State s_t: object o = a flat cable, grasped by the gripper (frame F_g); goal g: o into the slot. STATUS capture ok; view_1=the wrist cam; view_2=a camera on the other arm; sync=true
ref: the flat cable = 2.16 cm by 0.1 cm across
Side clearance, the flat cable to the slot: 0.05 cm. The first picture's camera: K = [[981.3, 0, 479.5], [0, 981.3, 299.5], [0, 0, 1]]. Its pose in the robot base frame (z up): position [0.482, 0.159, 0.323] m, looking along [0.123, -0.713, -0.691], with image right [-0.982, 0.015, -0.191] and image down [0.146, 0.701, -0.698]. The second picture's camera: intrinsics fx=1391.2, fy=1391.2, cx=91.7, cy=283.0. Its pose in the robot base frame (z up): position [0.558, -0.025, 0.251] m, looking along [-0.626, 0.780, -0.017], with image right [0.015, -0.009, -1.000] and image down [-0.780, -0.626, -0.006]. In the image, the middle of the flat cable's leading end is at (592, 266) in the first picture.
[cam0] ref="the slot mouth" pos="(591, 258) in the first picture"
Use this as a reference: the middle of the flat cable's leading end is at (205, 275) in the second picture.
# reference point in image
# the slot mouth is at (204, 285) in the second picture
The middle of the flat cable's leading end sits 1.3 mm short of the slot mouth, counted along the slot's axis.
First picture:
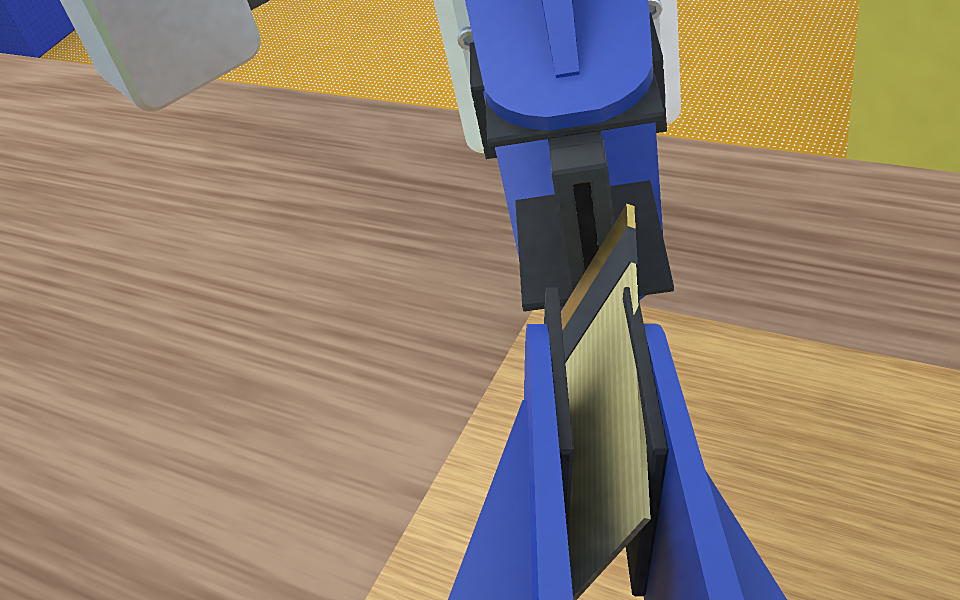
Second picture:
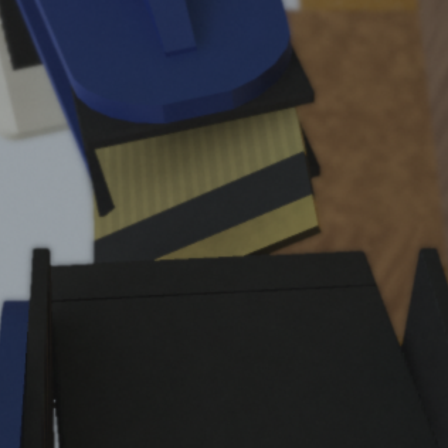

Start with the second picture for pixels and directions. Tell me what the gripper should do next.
Swing the flat cable's back end 5° to the left and 4° further from the camera, pivoting on its tip. Turn it 30° anticlockwise, as seen from its back end. Then slide it straight in.

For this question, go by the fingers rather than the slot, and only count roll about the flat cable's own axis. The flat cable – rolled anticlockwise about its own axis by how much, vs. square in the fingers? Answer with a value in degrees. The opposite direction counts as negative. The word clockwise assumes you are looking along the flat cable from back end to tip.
-20
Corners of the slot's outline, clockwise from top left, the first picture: (572, 186), (590, 183), (608, 323), (592, 325)
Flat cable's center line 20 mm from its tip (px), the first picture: (593, 390)
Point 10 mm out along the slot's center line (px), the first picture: (599, 311)
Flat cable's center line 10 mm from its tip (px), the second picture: (197, 200)
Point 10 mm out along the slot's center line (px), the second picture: (189, 216)
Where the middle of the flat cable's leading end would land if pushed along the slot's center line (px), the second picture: (207, 284)
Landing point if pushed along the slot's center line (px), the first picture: (591, 260)
